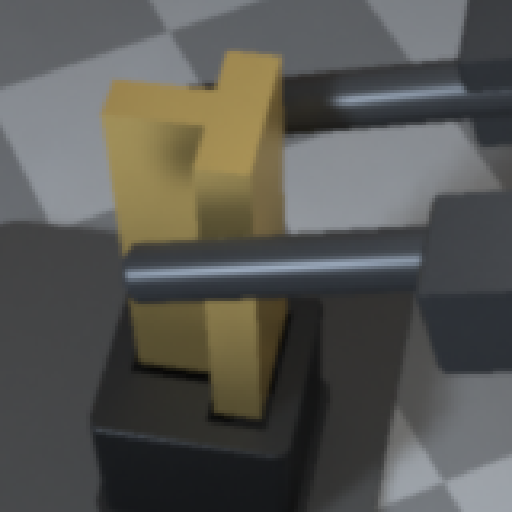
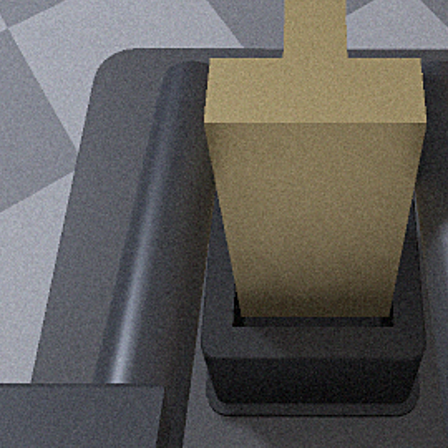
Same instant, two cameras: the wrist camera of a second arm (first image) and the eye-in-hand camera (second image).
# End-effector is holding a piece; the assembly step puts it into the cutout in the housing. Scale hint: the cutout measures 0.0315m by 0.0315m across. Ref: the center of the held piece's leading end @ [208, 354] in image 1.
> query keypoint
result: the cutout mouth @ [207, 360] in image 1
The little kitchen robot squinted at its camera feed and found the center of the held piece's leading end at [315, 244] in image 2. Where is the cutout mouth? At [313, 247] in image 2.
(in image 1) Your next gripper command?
It's lined up and straight, so slide it straight in.
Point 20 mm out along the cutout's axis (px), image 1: [202, 302]
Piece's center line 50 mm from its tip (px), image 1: [194, 197]
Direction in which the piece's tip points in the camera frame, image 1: [0.08, 0.53, 0.84]
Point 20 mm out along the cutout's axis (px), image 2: [314, 204]
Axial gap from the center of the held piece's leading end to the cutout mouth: 2 mm
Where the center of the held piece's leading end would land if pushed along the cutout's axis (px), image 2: [315, 247]
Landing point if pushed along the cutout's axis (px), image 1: [208, 359]
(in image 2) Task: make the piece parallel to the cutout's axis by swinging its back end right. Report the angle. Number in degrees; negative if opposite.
0
